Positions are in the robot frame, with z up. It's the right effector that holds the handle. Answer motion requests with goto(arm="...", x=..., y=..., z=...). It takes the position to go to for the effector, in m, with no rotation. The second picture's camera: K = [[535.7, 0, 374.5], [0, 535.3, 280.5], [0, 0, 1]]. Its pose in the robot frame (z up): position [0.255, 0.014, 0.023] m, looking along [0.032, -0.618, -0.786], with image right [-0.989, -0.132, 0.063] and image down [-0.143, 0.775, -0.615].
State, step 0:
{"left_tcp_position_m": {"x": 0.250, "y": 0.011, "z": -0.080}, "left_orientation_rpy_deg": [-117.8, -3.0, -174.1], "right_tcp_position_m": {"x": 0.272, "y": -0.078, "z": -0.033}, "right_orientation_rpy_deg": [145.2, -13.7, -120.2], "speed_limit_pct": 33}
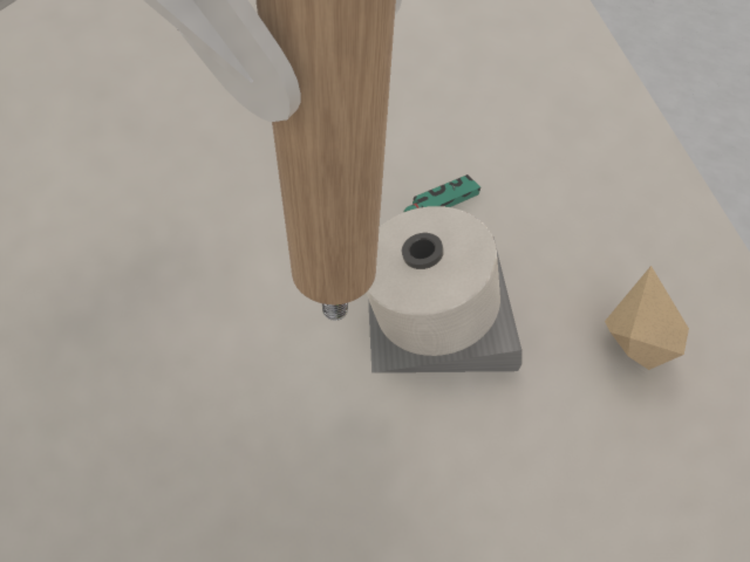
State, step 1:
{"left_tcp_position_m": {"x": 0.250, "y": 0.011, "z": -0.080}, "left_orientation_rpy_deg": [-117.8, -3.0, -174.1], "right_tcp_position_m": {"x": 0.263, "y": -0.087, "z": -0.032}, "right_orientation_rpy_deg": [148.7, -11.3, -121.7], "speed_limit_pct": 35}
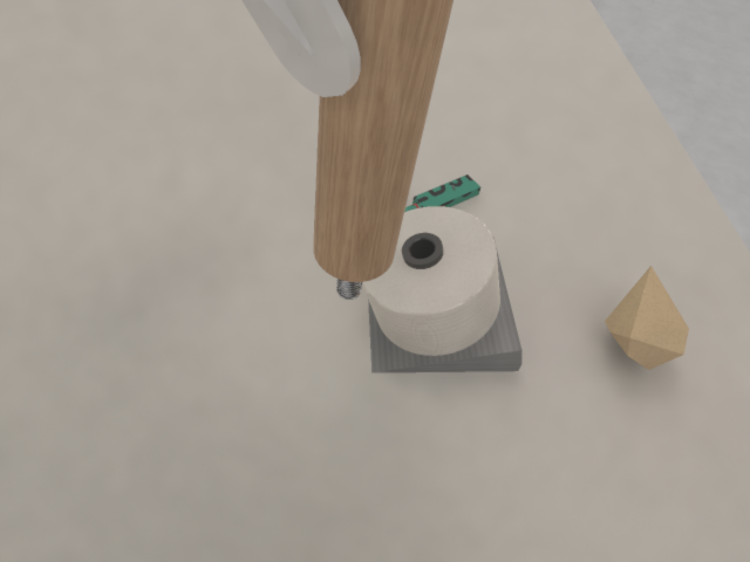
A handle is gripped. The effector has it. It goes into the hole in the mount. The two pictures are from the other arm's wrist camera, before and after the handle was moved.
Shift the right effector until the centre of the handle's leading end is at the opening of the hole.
goto(arm="right", x=0.241, y=-0.113, z=-0.036)
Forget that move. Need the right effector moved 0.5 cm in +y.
goto(arm="right", x=0.263, y=-0.082, z=-0.032)
